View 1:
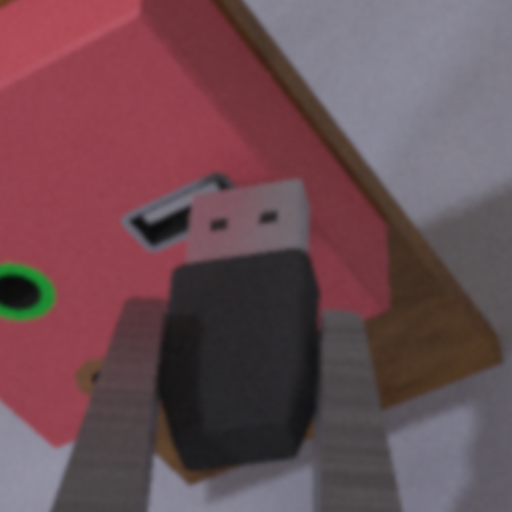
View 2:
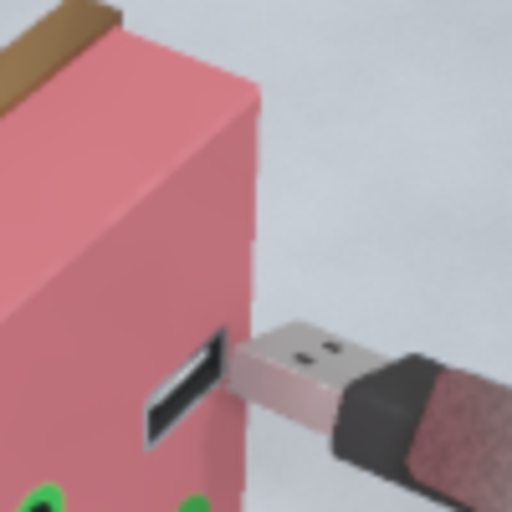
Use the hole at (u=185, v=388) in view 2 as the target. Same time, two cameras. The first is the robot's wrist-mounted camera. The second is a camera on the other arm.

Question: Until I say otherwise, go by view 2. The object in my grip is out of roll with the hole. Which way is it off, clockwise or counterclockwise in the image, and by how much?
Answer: Clockwise, by 19.3°.
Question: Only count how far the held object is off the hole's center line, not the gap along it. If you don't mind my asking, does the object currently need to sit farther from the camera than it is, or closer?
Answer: closer
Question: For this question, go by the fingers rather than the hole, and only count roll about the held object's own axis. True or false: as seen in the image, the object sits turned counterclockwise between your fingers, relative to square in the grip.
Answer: True
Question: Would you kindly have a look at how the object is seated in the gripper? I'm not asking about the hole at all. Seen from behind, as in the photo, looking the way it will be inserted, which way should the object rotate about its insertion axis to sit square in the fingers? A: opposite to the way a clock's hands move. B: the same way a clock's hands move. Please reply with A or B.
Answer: B
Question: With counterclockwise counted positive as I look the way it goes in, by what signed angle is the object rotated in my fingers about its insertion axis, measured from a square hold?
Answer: 16.7°
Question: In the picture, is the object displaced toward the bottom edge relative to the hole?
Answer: No
